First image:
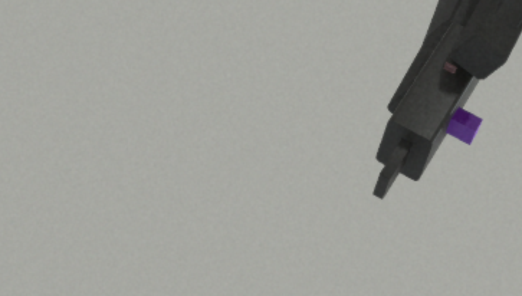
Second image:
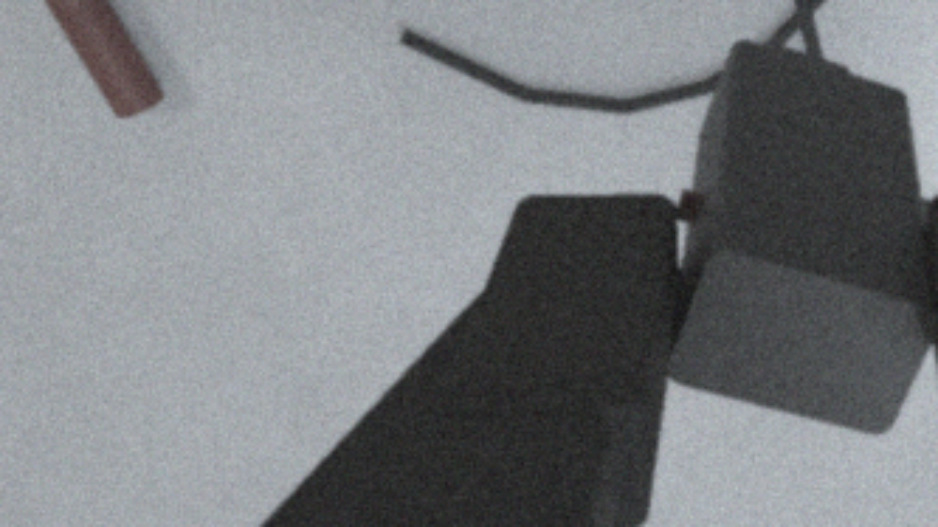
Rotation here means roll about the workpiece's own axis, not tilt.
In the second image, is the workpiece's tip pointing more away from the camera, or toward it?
away

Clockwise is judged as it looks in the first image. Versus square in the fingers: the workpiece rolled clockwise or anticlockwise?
anticlockwise

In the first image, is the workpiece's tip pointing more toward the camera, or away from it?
toward

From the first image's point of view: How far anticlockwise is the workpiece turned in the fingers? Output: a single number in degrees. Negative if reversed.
20

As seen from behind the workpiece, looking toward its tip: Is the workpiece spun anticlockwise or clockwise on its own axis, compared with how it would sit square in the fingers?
clockwise
